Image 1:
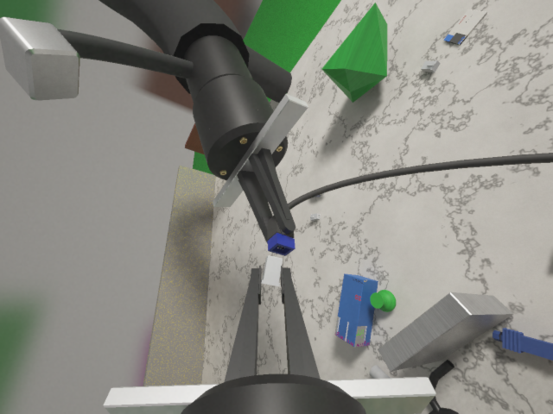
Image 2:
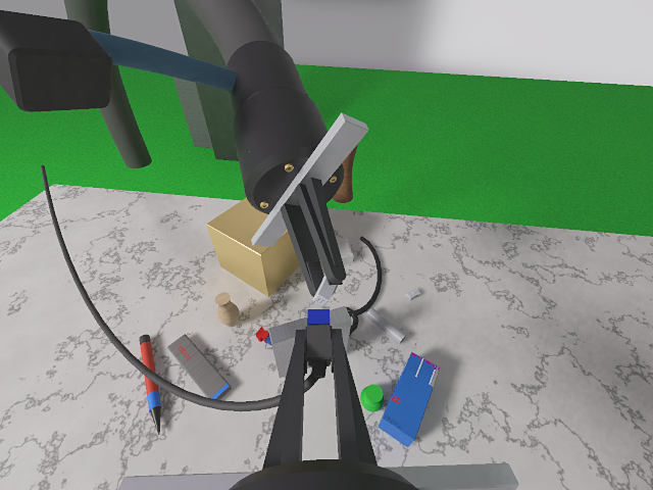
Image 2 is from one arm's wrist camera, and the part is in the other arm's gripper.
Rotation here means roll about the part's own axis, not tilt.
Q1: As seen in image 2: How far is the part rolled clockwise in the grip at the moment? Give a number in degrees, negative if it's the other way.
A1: -9

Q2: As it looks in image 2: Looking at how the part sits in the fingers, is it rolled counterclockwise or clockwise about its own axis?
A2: Counterclockwise
